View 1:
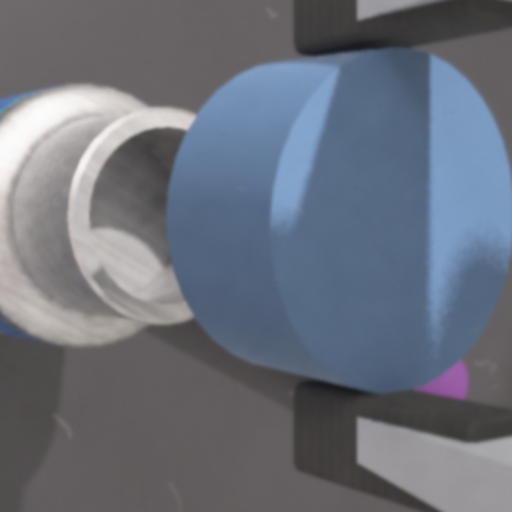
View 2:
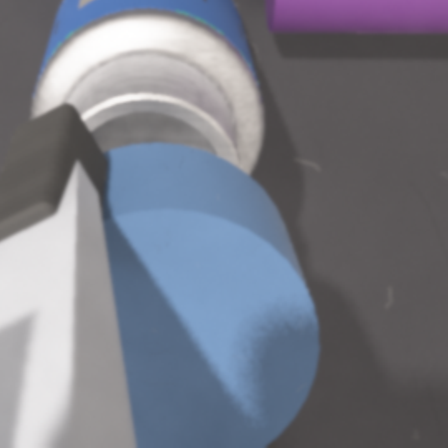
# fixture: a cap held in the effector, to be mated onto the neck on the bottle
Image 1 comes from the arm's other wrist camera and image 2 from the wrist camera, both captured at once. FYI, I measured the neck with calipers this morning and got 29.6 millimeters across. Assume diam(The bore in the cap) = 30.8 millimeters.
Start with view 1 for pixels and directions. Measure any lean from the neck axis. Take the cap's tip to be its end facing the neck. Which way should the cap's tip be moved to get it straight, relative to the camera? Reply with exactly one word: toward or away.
away

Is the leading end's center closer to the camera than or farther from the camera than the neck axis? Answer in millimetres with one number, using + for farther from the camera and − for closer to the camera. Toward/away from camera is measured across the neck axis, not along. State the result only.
1.4

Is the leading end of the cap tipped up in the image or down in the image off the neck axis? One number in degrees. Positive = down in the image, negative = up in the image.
-2
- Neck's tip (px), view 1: (170, 215)
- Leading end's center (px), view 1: (293, 215)
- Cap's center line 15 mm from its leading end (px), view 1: (384, 220)
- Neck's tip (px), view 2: (146, 185)
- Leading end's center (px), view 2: (154, 268)
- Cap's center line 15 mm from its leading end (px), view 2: (161, 335)
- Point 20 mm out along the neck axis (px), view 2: (145, 250)
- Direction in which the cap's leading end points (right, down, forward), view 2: [0.00, -0.26, 0.97]
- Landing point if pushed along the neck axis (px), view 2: (153, 181)
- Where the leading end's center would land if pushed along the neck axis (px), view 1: (179, 215)
